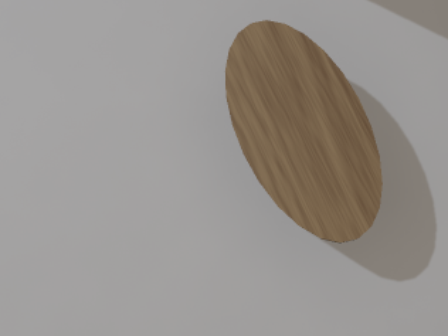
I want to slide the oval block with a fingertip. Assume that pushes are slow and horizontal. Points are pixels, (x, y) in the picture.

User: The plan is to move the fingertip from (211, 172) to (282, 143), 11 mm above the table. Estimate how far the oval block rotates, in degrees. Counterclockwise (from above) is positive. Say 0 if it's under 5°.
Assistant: 0
